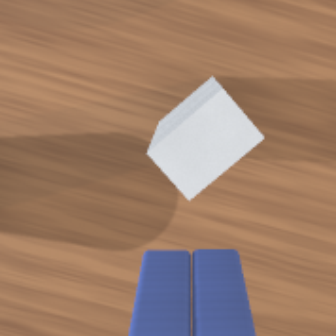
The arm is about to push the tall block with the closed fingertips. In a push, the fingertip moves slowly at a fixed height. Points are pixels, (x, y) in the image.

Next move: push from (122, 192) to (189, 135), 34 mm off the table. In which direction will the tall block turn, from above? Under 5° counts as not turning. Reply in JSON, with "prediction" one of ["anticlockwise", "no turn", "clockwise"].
{"prediction": "no turn"}
